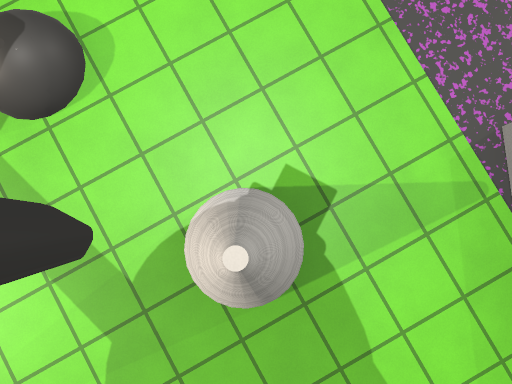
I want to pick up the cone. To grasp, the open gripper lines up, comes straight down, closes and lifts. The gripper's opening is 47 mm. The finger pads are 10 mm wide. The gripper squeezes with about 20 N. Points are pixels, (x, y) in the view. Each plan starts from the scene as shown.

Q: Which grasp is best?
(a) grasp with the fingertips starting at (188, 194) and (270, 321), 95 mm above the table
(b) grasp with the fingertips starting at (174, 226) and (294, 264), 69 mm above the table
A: (b)
